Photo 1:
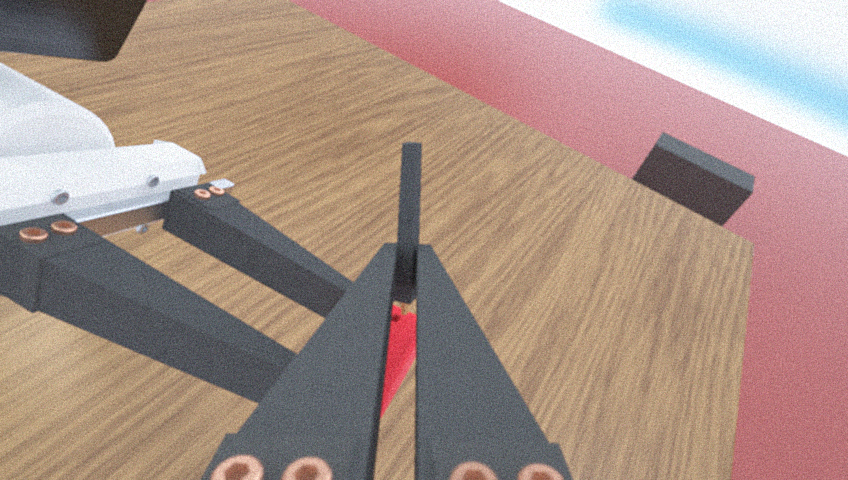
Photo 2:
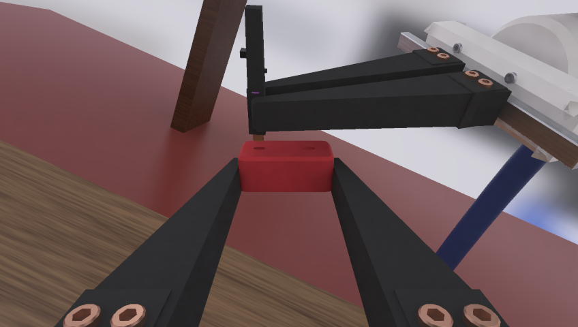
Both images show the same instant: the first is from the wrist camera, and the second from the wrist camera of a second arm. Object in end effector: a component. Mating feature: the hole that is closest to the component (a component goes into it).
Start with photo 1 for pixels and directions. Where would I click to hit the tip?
[405, 312]

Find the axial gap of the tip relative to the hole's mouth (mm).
3.0 mm

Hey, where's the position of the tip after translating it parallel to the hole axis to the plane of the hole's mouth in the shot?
[402, 319]

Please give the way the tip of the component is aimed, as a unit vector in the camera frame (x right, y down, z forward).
[-0.05, 0.95, 0.32]

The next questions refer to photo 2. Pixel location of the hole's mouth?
[259, 148]

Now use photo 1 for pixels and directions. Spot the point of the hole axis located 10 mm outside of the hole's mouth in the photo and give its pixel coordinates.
[405, 291]

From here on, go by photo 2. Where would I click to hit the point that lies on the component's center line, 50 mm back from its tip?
[254, 20]

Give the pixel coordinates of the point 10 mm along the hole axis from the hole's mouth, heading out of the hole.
[258, 126]

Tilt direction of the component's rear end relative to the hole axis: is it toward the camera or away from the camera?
toward

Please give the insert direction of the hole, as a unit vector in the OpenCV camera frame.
[0.00, 0.90, 0.43]

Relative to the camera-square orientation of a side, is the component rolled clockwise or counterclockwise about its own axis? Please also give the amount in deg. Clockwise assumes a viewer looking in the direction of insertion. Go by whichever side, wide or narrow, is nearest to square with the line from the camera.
Can't tell exactly from this view: probably between 38.0 degrees clockwise and 6.0 degrees counterclockwise. A closer look or another angle would help.

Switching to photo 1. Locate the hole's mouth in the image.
[395, 317]

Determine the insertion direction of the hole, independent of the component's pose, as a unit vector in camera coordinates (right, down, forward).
[-0.32, 0.89, 0.34]

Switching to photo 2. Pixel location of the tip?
[258, 139]

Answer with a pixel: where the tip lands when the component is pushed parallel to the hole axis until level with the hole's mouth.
[258, 146]

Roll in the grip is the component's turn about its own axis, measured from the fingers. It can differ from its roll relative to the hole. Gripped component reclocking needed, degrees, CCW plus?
+19.5°

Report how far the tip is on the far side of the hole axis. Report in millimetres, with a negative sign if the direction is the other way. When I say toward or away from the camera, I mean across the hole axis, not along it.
2.3

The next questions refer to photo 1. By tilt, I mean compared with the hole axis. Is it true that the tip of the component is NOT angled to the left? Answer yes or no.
yes

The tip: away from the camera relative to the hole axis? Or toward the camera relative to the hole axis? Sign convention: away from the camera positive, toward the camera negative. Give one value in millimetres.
0.4

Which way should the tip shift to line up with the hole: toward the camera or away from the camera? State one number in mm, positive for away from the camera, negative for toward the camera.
-0.4
